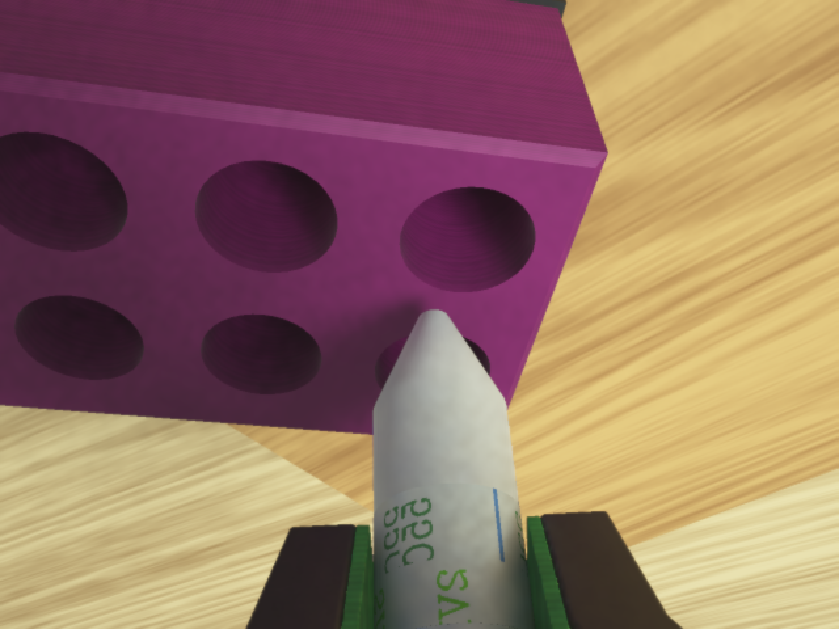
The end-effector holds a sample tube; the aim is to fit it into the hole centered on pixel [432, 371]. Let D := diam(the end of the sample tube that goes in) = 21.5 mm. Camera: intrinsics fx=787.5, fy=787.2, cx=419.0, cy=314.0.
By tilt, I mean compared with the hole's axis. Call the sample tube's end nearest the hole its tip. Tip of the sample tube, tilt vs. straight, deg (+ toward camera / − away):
6.1°
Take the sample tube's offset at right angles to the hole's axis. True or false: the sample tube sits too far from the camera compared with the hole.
False
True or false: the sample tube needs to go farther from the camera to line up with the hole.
True
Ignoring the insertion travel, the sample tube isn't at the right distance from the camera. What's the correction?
Move it farther from the camera.
